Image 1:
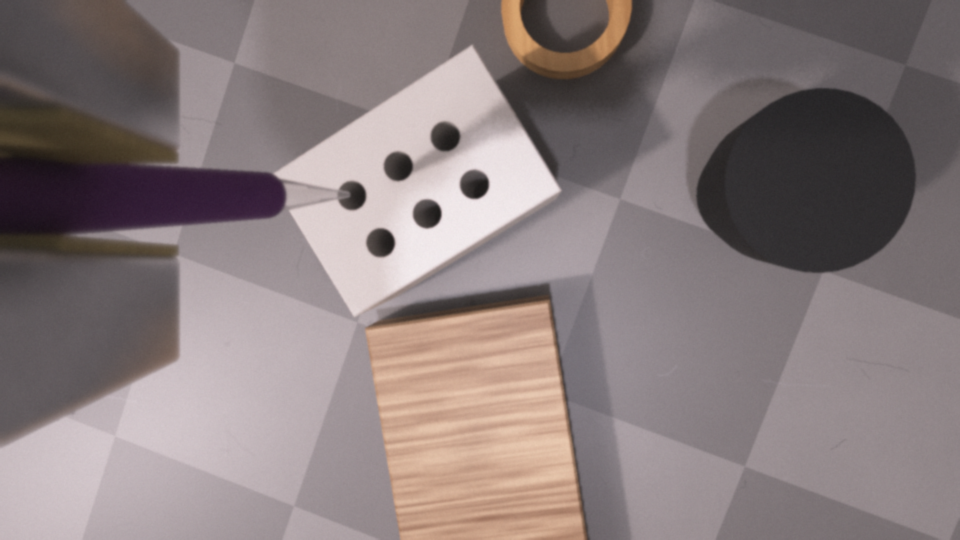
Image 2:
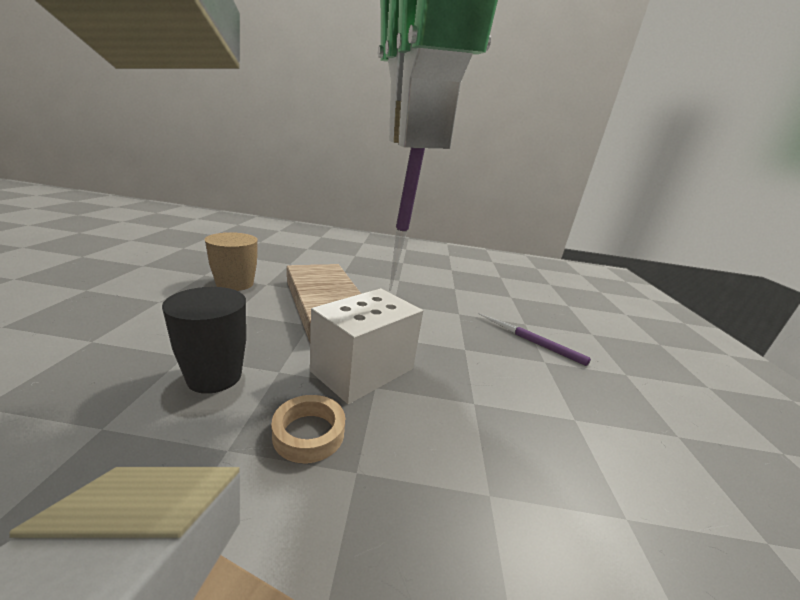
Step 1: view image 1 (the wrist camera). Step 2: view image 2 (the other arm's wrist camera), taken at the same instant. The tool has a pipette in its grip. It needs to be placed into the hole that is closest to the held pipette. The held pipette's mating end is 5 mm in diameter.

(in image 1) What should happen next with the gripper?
Tilt the pipette's rear end 4 deg up in the image and 4 deg towards the camera, pivoting on its tip. Shift the pipette 1.6 mm away from the camera. Then slide it straight in.
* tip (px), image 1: (347, 194)
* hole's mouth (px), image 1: (351, 195)
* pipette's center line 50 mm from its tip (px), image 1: (182, 196)
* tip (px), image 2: (389, 290)
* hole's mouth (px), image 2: (391, 306)
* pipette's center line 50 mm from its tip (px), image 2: (410, 186)
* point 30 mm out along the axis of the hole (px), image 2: (398, 250)
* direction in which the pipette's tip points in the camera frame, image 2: [-0.18, 0.92, 0.35]
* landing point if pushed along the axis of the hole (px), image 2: (387, 306)
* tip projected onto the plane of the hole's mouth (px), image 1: (360, 197)
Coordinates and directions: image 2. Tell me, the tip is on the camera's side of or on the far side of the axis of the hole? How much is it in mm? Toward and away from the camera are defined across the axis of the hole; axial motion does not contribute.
camera's side, 0.2 mm
